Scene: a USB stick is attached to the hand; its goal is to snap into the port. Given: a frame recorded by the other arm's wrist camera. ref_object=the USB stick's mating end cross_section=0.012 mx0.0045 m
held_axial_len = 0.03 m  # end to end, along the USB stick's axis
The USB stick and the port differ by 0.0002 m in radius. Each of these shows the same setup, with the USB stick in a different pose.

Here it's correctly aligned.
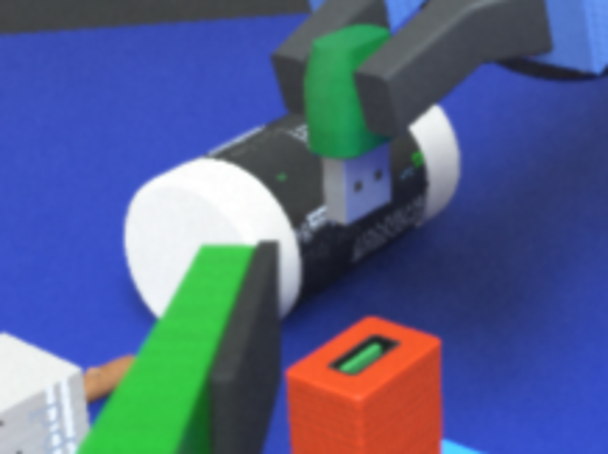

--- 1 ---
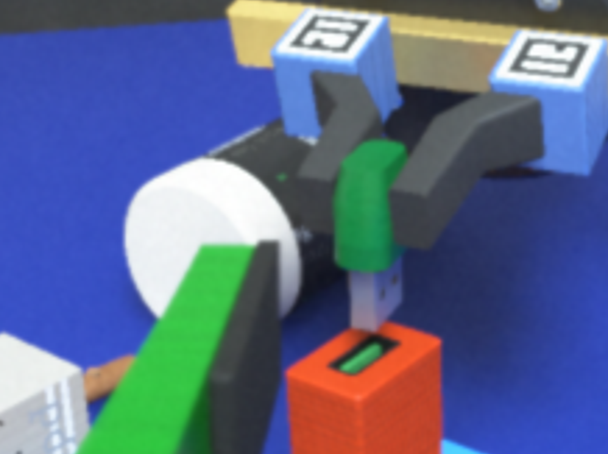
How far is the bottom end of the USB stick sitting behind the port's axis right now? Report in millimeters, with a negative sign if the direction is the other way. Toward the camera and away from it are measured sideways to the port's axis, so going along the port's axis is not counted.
4.6
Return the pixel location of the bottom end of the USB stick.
(377, 314)
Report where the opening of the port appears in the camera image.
(364, 354)

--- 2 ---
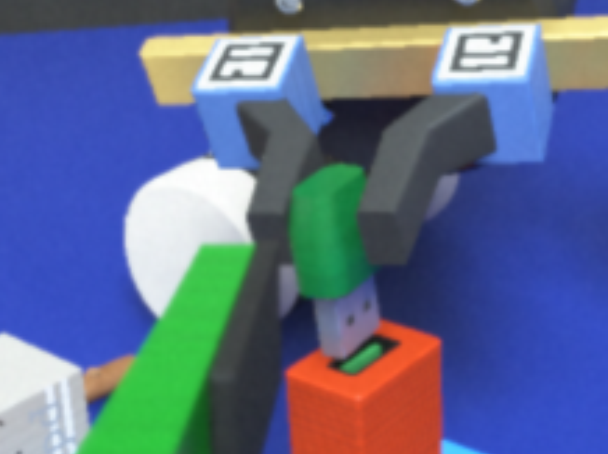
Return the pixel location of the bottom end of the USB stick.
(352, 341)
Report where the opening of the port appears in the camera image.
(364, 354)

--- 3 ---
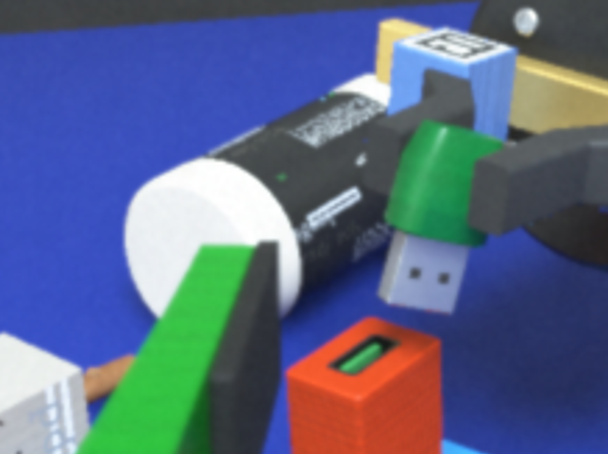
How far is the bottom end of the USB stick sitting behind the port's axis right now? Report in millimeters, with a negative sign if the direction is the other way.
-7.5
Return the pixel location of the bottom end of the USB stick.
(414, 305)
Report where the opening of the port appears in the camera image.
(364, 354)

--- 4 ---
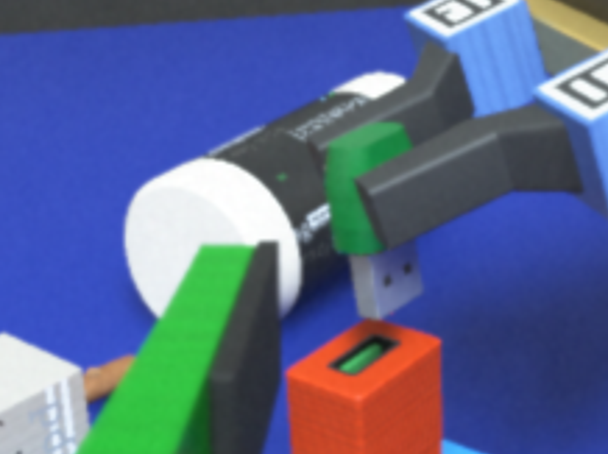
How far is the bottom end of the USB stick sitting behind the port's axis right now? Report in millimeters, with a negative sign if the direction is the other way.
-3.2
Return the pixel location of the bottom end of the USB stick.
(391, 304)
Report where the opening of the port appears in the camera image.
(364, 354)

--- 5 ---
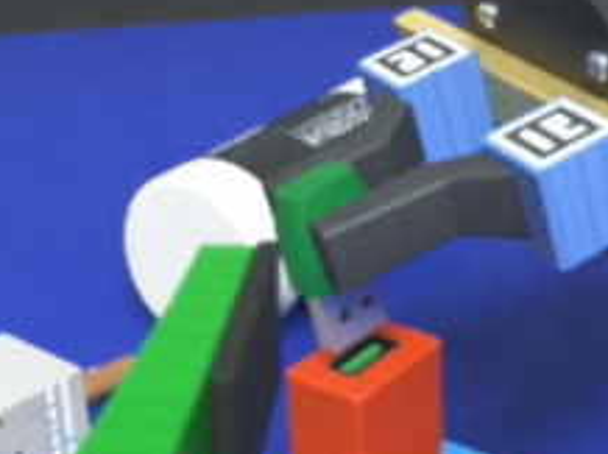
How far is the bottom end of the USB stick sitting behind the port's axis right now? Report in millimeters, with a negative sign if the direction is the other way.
1.2
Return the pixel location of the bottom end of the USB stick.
(355, 334)
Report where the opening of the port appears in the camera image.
(364, 354)

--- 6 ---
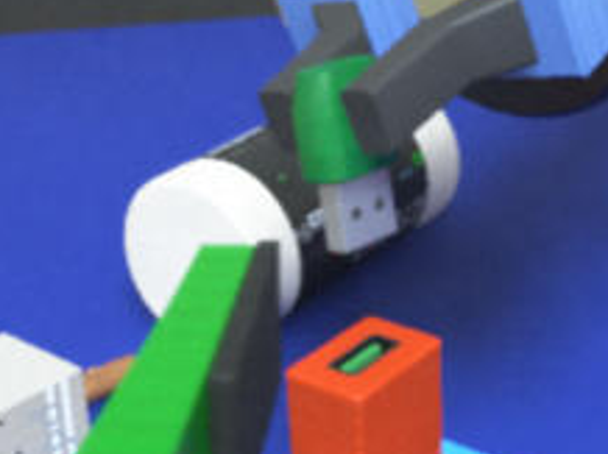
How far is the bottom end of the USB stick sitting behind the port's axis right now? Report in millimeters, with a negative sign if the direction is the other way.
-1.7
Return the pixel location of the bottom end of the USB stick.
(363, 241)
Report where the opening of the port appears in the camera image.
(364, 354)

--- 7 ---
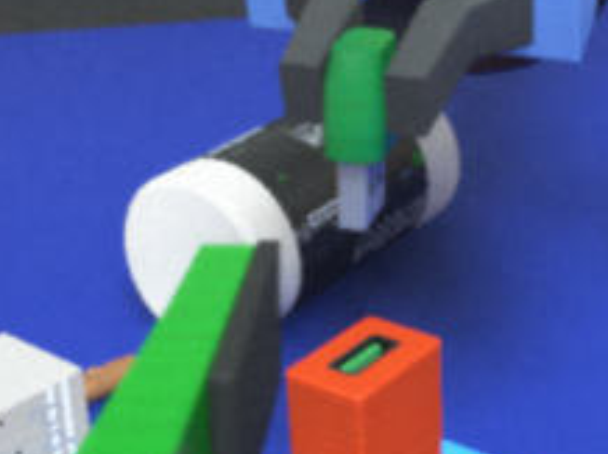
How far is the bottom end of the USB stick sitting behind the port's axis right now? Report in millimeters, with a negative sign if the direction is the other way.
-2.2
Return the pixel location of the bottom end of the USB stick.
(361, 214)
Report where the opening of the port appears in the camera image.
(364, 354)
